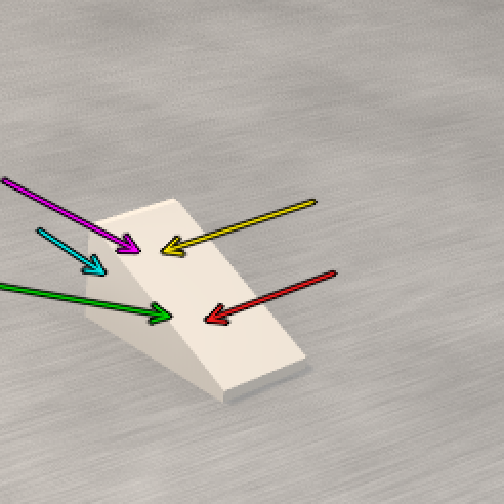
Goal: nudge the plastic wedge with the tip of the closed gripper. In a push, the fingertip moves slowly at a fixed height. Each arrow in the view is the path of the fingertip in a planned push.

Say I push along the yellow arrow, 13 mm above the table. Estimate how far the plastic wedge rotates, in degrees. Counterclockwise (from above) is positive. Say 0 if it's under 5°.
33
